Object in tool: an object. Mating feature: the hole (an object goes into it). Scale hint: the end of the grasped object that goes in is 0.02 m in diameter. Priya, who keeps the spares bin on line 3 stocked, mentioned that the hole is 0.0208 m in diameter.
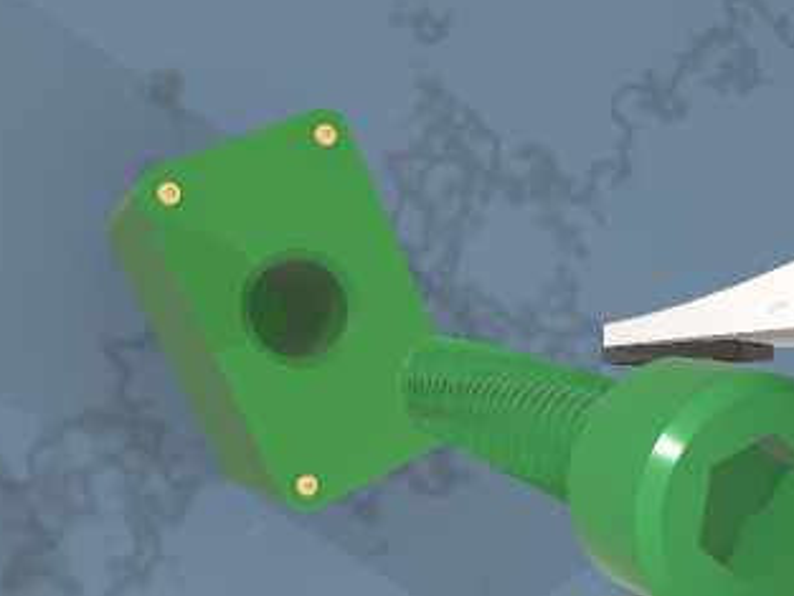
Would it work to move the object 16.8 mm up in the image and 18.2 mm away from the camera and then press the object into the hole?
Not yet. That move goes the wrong way. Swing the object's back end 8° up in the image, pivoting on its tip. Move the object 16.8 mm up in the image and 18.2 mm towards the camera. Then guide it straight in.
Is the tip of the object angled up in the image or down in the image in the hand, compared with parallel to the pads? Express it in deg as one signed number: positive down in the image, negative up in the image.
-10
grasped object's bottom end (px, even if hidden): (445, 384)
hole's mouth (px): (301, 308)
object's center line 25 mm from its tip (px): (499, 405)
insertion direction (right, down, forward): [-0.45, -0.05, 0.89]
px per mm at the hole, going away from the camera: 4.8
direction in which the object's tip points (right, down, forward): [-0.45, -0.18, 0.87]
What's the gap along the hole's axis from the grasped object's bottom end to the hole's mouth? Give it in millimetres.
Can't tell exactly from nearly end-on: probably 22 to 47 mm. A side view would settle it.
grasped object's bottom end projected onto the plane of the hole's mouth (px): (391, 382)
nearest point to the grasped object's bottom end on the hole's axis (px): (345, 300)
